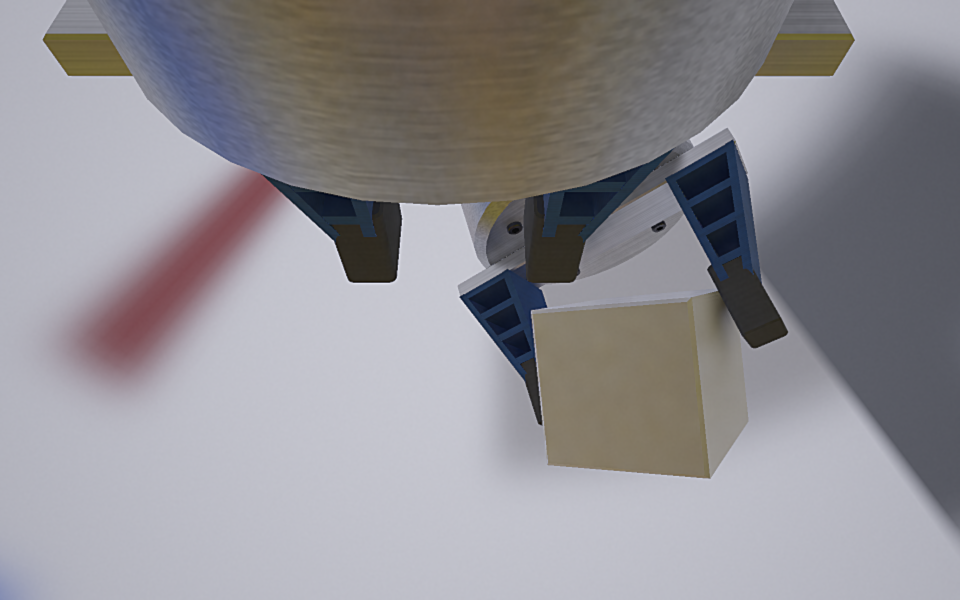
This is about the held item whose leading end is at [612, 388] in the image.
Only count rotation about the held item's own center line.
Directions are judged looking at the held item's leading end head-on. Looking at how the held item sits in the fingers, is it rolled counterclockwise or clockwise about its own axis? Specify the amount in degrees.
clockwise, 22°

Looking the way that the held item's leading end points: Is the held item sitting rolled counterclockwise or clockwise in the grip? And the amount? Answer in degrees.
counterclockwise, 22°

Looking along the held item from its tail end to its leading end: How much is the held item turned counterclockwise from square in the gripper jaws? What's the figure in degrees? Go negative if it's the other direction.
+22
